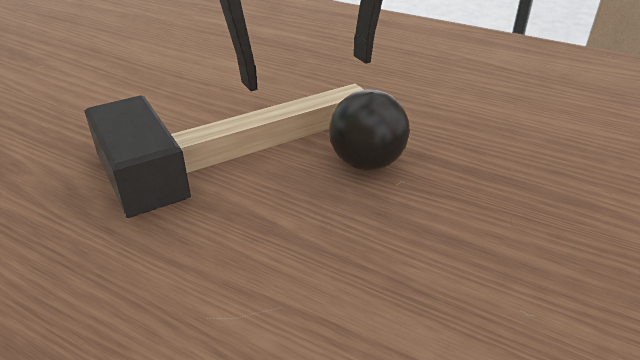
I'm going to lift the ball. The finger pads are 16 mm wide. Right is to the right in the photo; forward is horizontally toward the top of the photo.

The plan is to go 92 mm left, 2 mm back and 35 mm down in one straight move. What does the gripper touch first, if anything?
The mallet
